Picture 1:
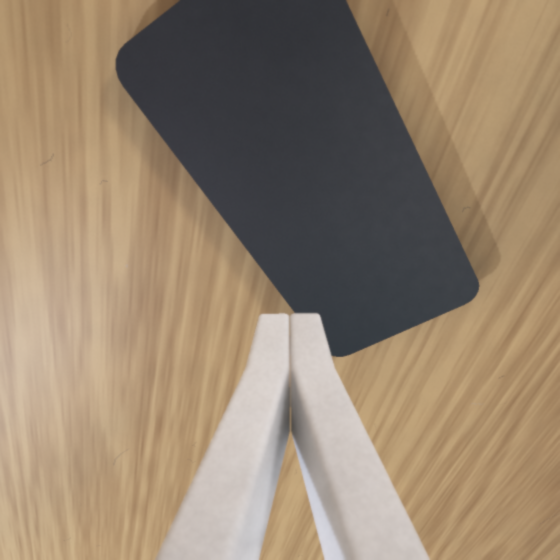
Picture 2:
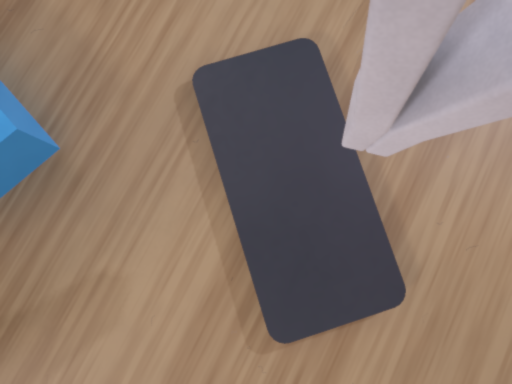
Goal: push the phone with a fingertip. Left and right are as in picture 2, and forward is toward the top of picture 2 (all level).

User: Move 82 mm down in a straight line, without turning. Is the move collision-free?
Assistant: No
